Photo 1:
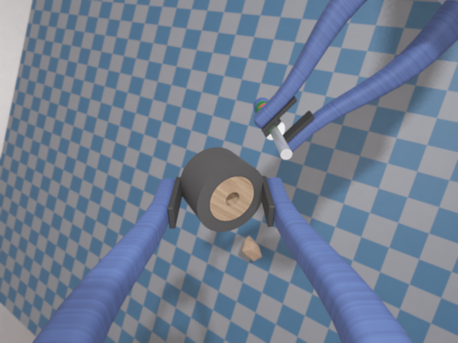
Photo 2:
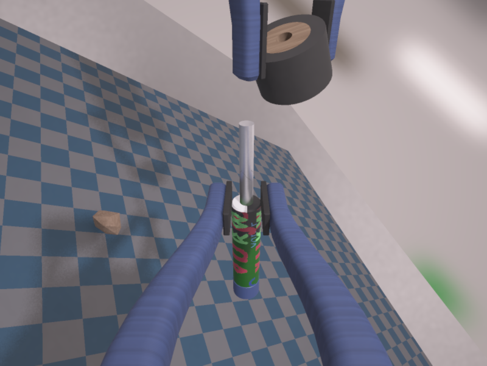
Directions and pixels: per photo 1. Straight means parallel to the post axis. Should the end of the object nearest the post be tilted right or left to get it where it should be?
right
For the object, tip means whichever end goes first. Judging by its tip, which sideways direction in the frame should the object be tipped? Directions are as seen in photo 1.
Right
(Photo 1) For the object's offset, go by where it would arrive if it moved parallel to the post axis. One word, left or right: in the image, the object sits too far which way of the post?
left
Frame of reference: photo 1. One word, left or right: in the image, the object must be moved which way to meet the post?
right
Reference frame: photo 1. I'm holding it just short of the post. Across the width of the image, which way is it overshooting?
To the left.
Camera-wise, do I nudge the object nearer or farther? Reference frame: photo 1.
nearer
